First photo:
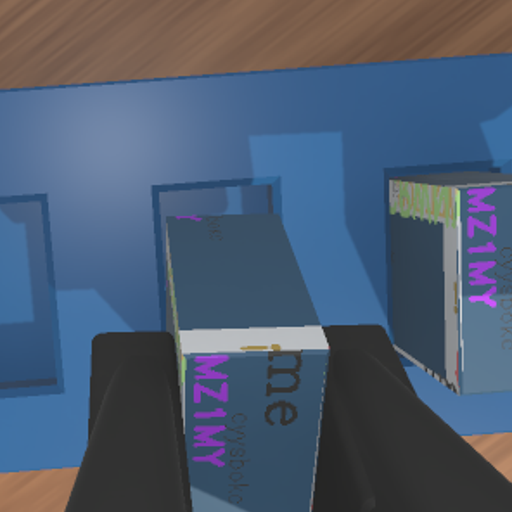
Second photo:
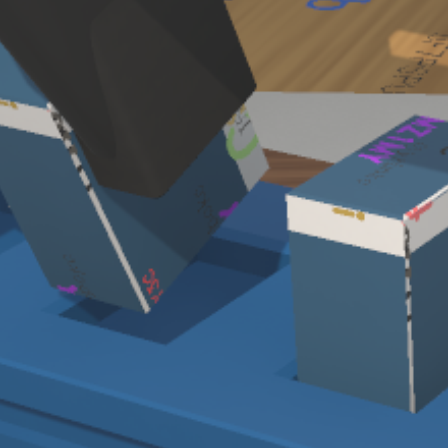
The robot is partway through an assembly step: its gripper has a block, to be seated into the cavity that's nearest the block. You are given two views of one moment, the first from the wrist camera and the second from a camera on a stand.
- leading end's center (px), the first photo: [219, 297]
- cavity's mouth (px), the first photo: [221, 282]
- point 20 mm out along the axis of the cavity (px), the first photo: [246, 313]
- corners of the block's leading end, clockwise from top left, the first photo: [165, 215], [278, 211], [267, 371], [166, 374]
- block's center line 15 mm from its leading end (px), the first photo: [234, 372]
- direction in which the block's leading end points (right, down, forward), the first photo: [-0.02, -0.50, 0.86]
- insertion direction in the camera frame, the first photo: [-0.03, -0.15, 0.99]
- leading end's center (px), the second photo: [162, 228]
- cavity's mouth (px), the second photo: [180, 278]
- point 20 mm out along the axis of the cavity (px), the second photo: [164, 99]
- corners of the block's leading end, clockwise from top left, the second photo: [176, 148], [270, 169], [147, 316], [51, 289]
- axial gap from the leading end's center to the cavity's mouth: 5.8 mm
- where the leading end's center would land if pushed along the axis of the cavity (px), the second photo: [167, 279]
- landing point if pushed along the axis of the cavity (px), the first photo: [213, 289]
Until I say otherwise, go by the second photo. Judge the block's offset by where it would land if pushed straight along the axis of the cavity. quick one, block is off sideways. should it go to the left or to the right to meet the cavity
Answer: to the right
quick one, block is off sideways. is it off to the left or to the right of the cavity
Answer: to the left
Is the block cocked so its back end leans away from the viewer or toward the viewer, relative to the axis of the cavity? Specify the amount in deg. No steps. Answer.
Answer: 16° toward
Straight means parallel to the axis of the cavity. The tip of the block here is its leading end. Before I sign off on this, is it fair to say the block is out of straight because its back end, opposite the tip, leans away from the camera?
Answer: No
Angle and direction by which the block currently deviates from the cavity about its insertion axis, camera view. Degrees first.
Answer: 2° clockwise
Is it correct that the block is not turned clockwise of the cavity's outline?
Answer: No
